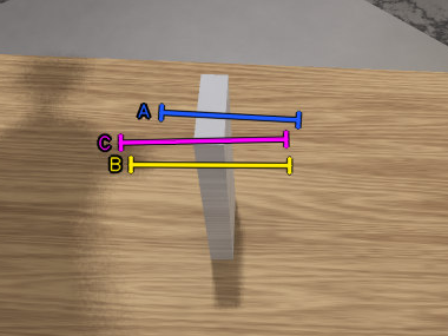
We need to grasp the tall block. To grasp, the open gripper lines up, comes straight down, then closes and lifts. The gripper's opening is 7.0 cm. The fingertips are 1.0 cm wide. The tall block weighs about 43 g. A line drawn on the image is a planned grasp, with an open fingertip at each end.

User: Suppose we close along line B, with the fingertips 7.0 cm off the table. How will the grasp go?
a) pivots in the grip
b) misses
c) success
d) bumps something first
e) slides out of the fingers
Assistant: c
